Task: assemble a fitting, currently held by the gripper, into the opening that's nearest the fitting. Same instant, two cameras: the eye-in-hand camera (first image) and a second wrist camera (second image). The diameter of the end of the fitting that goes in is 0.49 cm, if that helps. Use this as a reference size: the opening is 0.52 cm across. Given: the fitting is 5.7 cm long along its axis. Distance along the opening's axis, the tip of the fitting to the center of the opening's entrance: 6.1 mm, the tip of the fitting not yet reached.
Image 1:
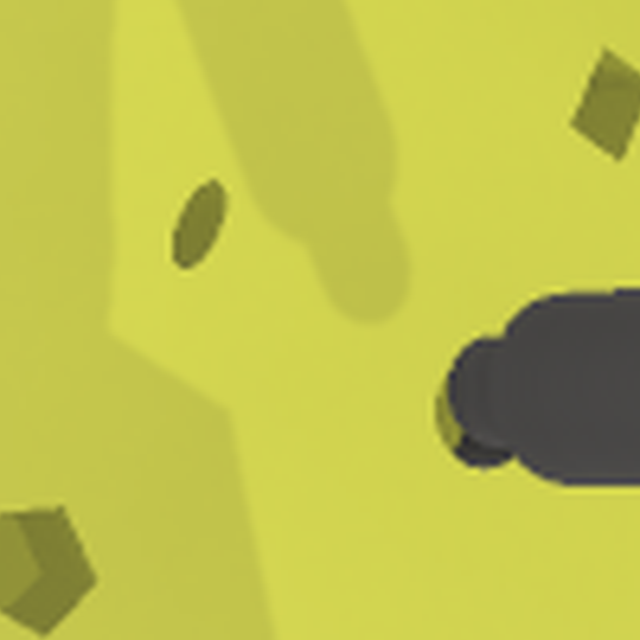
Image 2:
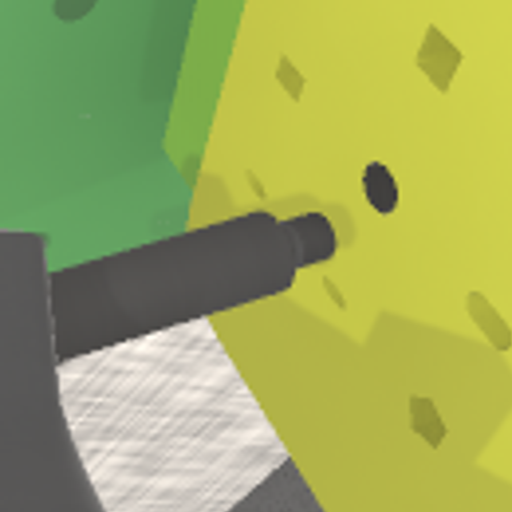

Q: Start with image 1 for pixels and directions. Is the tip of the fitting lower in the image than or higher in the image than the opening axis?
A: higher

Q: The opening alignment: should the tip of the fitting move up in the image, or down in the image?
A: down

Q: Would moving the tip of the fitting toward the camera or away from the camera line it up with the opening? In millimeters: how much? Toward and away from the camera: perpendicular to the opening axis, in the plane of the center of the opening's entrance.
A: 4 mm away

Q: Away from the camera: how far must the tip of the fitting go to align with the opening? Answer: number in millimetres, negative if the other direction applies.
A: 4

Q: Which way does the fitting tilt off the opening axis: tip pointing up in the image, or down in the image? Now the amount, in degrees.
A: 0°
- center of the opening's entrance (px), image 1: [483, 412]
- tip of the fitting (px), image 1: [492, 391]
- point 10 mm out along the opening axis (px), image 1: [620, 411]
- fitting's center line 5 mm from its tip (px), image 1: [560, 389]
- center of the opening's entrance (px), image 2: [380, 188]
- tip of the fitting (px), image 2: [321, 235]
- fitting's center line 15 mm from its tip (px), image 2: [187, 276]
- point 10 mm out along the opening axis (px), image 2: [291, 211]
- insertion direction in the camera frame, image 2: [0.94, -0.23, 0.26]
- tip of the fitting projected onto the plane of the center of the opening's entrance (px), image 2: [374, 220]
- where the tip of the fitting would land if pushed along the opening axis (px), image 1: [413, 391]

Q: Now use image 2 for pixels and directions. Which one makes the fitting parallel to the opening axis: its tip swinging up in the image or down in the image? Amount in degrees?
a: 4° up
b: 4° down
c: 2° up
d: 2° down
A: d

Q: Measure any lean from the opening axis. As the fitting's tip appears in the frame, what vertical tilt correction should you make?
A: Tip tilted down
